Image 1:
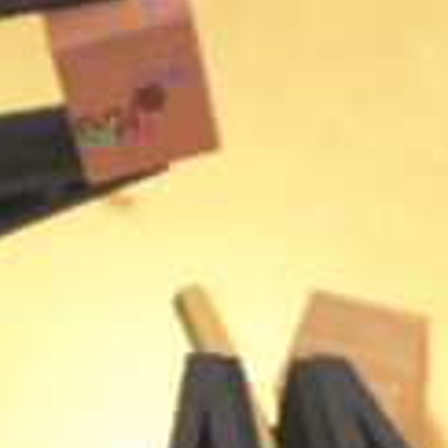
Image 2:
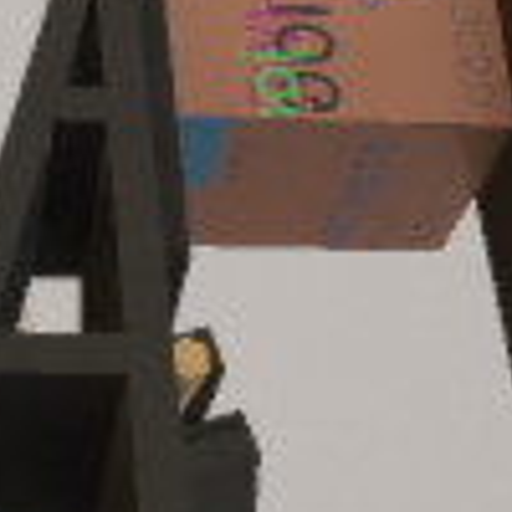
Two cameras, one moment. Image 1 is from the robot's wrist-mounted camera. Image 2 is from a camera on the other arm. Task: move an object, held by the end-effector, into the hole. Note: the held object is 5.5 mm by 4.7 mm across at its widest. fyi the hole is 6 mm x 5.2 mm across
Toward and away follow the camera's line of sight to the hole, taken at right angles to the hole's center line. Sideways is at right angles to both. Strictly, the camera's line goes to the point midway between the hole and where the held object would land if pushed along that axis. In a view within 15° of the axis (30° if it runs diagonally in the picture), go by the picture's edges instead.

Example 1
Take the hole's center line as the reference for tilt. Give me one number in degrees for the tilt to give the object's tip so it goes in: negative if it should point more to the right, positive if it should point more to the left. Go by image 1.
-7°

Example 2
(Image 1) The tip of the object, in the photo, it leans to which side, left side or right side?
left

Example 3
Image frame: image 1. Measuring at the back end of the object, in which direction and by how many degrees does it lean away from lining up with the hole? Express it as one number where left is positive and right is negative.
-7°

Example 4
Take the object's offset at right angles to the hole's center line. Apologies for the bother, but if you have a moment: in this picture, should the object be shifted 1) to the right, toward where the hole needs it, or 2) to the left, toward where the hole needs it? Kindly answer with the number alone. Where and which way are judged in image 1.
1

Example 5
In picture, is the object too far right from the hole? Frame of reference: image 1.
No

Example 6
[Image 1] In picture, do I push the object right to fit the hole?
Yes
